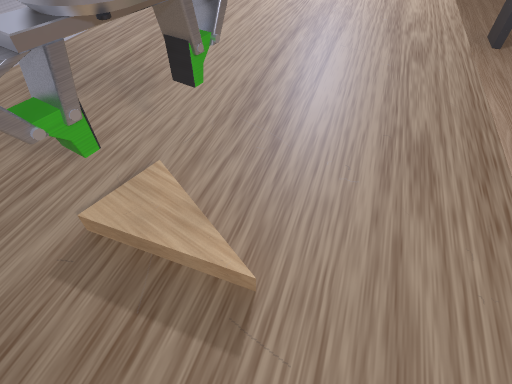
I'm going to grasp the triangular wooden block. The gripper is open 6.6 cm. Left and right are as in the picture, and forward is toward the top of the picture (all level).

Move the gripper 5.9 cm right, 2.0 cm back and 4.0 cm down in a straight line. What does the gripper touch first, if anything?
Nothing
